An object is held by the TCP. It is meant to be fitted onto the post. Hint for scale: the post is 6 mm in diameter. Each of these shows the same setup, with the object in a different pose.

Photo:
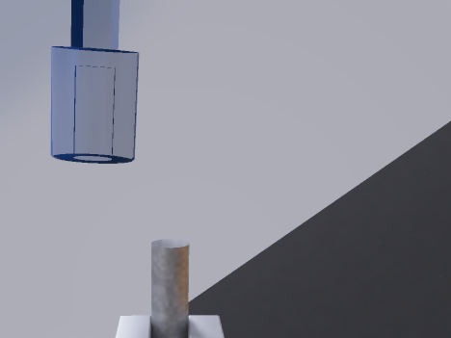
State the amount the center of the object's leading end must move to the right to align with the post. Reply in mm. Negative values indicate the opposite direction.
+12

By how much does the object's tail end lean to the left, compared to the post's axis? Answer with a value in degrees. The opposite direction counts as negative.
-3

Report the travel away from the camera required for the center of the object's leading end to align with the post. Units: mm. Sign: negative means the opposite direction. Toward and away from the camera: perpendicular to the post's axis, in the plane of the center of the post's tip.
-12

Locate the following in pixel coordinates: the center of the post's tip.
(170, 243)

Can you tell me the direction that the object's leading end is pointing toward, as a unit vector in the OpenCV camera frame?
[-0.06, 0.96, 0.29]

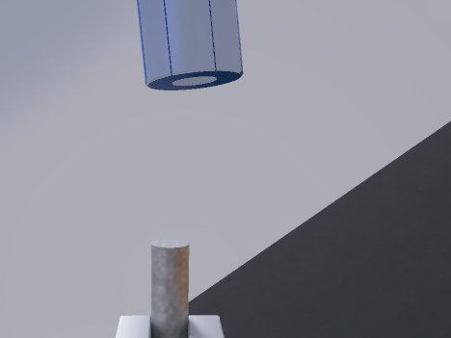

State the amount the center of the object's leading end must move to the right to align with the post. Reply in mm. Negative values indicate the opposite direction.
-3

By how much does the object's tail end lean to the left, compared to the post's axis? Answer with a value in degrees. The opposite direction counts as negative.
+6

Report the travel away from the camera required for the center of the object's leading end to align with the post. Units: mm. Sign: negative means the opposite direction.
+4

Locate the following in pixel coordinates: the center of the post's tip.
(170, 243)

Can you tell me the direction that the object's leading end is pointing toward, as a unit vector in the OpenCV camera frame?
[0.10, 0.99, 0.12]

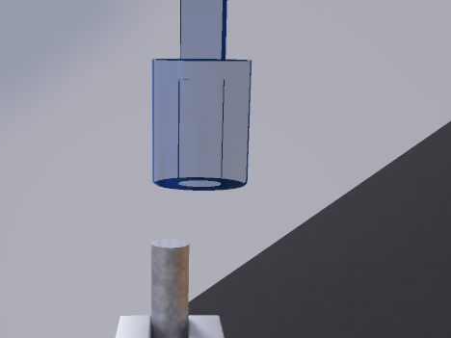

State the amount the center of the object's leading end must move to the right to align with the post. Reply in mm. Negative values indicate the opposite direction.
-4

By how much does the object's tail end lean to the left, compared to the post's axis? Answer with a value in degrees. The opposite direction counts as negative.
0

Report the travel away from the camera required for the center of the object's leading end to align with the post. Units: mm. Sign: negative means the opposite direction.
+4

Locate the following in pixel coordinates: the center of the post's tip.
(170, 243)

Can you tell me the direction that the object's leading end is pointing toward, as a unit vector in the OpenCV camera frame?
[-0.01, 0.96, 0.29]

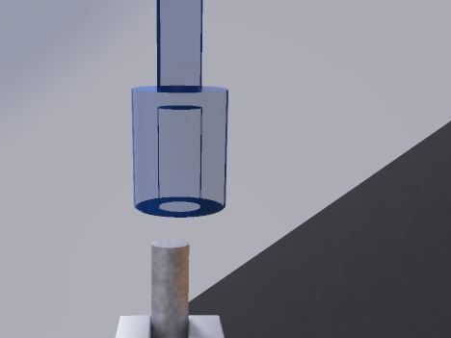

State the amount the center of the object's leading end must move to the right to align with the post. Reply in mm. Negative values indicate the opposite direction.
-1

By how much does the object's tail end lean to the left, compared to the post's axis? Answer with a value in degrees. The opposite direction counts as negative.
0

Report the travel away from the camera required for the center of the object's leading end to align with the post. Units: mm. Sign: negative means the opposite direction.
+2

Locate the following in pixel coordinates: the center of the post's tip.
(170, 243)

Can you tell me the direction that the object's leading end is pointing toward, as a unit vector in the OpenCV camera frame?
[0.00, 0.94, 0.35]
